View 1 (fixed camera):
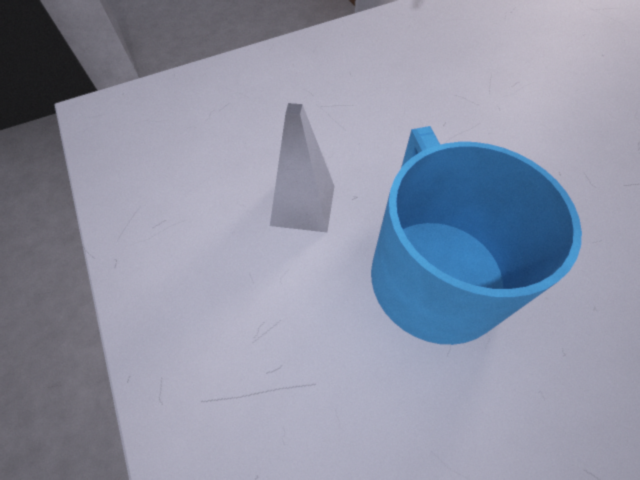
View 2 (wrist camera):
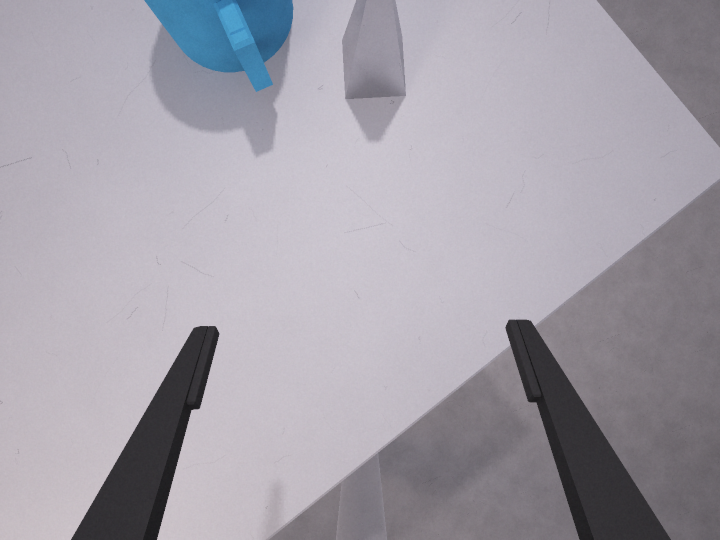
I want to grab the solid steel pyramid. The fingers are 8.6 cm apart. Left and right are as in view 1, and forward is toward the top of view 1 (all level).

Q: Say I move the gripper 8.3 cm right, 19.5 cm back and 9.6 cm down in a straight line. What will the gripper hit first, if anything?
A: The mug
